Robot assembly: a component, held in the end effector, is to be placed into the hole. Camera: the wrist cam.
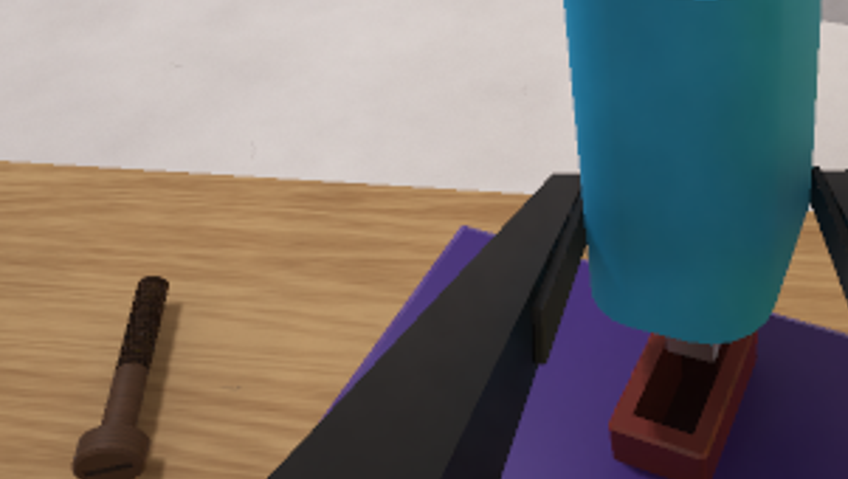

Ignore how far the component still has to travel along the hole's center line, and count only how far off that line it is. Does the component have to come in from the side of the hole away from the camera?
Yes

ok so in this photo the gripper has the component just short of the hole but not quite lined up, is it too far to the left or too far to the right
too far to the right

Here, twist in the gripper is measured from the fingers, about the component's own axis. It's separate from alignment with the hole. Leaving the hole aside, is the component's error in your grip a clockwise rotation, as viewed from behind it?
Yes

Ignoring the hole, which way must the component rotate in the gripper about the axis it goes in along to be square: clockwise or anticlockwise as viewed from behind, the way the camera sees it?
anticlockwise

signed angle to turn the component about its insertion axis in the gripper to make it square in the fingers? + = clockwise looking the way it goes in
-18°

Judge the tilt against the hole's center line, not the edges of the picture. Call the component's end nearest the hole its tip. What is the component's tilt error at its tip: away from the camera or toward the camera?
The tip is off by 6° toward the camera.

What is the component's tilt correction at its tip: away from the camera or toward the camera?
The tip needs 6° away from the camera.

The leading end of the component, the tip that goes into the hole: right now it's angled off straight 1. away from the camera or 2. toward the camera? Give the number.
2
